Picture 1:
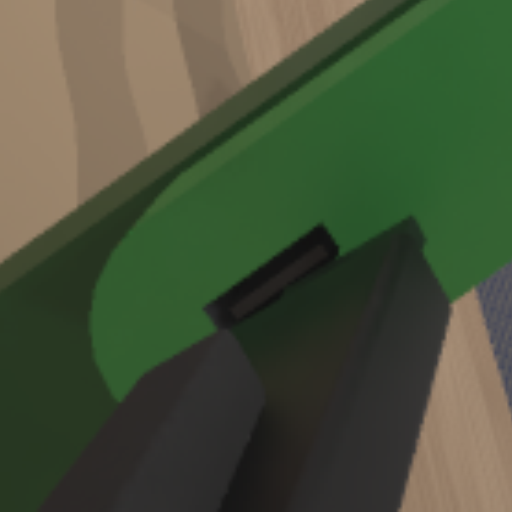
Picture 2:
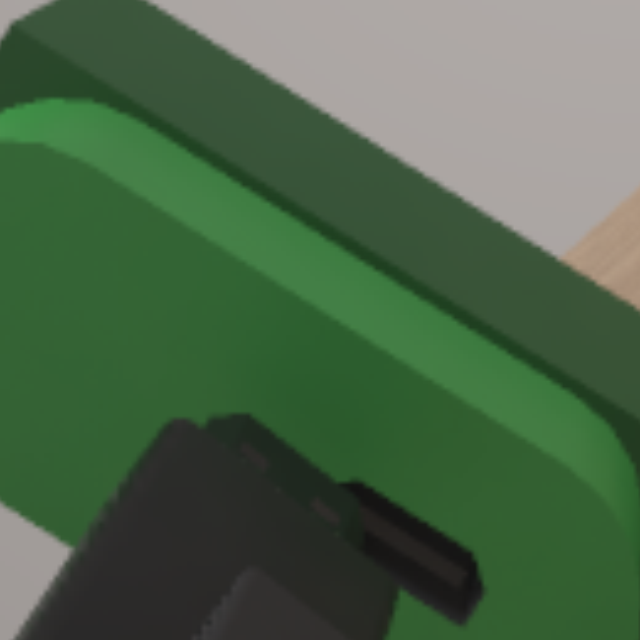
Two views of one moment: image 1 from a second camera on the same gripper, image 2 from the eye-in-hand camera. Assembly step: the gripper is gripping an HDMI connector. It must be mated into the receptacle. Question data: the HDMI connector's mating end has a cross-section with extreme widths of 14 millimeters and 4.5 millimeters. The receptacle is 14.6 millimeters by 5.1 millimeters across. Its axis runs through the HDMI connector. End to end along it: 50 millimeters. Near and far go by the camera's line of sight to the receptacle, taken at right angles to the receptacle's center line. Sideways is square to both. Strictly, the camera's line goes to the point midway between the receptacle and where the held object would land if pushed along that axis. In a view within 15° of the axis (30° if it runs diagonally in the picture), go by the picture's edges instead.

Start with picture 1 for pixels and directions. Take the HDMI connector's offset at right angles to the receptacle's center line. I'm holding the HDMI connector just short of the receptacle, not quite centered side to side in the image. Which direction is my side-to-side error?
Rightward.
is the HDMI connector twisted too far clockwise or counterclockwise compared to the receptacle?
clockwise
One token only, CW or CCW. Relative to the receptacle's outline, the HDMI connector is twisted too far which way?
CW
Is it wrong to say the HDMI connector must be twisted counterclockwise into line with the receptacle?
No
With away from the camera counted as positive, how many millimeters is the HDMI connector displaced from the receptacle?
-8 mm
